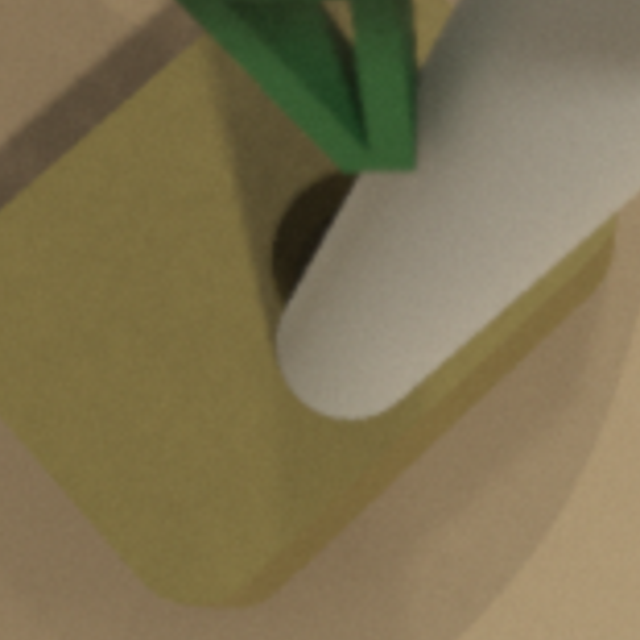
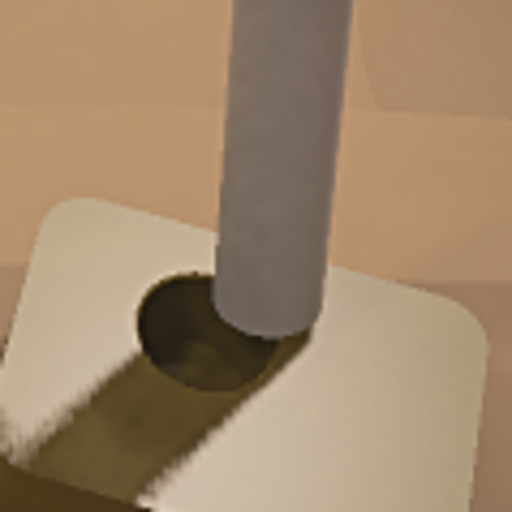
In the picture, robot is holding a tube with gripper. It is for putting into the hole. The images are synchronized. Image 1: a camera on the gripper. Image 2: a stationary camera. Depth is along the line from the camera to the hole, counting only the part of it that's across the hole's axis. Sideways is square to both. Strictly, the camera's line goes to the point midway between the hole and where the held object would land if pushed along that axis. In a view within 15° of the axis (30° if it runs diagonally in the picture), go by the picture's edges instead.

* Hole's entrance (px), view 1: (359,254)
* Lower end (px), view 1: (350,345)
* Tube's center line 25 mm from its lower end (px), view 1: (391,293)
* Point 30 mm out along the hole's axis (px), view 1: (319,178)
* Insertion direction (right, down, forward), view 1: [0.00, 0.26, 0.96]
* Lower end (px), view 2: (267,298)
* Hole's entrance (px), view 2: (206,331)
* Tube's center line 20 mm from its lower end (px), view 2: (278,175)
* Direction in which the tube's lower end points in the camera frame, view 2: [0.04, 0.80, 0.59]
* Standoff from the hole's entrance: 2 mm
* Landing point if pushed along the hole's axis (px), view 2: (264,306)
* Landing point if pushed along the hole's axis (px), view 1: (352,347)
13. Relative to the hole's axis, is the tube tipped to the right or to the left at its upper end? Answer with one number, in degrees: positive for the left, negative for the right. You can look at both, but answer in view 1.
-14
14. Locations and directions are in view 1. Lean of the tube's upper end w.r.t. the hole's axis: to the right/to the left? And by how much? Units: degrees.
14 degrees right
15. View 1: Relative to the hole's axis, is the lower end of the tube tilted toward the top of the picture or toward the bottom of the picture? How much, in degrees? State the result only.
1 degree down
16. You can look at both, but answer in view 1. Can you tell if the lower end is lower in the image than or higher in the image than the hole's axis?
Lower
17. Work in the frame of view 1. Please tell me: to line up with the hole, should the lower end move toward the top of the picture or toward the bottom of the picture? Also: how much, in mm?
9 mm up
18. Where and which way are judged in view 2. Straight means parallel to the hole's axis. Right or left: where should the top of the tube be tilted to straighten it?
right
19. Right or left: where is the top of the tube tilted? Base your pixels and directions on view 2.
left
